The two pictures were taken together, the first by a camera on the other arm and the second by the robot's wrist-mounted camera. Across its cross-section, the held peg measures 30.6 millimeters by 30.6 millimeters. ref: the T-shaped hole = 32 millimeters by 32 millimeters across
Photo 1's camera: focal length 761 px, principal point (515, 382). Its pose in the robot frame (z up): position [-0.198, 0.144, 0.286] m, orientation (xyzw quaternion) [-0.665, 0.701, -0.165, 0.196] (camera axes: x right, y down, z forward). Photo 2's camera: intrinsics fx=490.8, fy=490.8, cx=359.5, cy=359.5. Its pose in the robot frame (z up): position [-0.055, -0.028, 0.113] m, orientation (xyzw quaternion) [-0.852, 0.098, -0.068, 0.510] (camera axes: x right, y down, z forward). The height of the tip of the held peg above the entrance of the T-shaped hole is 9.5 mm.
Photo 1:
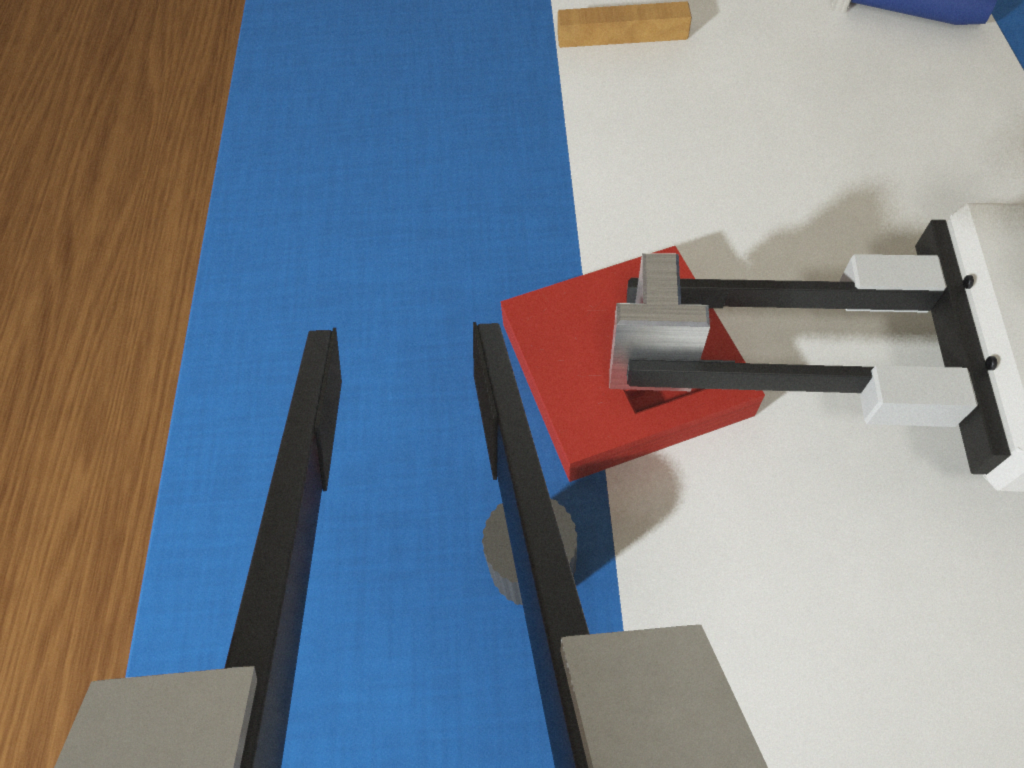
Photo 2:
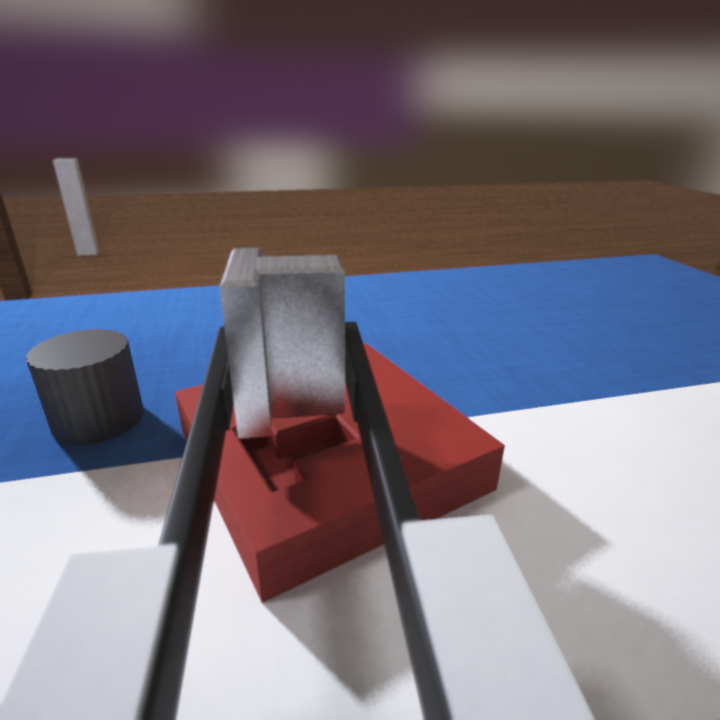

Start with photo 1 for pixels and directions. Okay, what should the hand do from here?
Turn the held peg 23 degrees counterclockwise, as seen from its rear end. Shift the held peg 4 mm right and 3 mm away from the camera. Then slide it straight in.
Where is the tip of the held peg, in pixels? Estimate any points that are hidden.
(648, 357)
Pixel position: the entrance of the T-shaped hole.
(656, 366)
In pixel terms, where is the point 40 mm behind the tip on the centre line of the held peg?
(660, 297)
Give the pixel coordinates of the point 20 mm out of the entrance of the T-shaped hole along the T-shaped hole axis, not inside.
(662, 339)
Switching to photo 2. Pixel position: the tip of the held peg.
(293, 407)
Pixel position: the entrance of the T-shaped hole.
(301, 440)
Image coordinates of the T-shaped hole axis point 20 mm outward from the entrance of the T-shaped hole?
(298, 385)
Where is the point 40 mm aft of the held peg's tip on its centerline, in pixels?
(286, 284)
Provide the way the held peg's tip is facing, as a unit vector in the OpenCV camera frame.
[-0.02, 0.88, 0.47]
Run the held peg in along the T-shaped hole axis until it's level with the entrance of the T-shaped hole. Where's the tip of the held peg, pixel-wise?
(294, 432)
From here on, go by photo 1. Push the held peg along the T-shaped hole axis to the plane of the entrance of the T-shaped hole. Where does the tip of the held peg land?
(646, 369)
